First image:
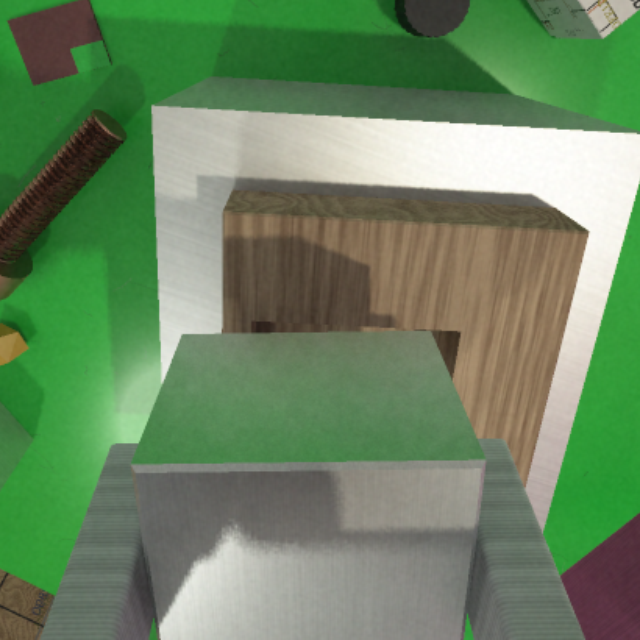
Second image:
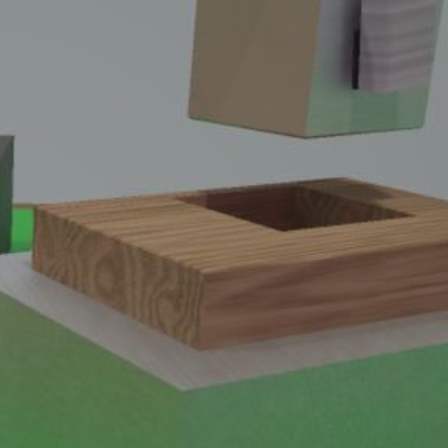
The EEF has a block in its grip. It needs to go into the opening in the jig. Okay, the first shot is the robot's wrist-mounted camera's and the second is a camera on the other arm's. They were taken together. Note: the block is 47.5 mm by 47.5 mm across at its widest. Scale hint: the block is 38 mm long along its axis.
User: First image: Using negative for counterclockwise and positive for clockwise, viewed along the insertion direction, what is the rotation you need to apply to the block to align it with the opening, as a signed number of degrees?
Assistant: +4°
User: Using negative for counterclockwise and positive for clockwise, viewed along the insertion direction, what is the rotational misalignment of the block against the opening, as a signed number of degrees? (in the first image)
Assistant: -4°
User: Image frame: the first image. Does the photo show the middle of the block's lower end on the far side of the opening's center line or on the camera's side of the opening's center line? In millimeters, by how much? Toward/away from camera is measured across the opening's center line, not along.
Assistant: 12.1 mm to the camera's side
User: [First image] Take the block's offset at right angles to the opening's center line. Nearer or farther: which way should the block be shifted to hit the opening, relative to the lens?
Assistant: Farther
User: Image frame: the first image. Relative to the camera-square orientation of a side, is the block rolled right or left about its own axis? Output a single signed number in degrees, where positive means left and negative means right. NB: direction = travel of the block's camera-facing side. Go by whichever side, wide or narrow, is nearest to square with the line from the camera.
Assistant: 0
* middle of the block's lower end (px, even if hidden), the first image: (307, 432)
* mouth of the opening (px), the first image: (347, 414)
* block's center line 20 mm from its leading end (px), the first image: (308, 504)
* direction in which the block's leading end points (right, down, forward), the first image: [0.00, -0.37, 0.93]
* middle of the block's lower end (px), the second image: (302, 123)
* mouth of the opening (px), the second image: (290, 206)
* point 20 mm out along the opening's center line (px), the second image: (298, 137)
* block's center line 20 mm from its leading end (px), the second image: (310, 53)
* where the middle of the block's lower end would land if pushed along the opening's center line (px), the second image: (293, 196)
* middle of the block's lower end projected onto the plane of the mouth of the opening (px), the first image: (306, 374)
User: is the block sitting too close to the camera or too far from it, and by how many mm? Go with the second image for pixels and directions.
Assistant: too far from the camera, 15.3 mm
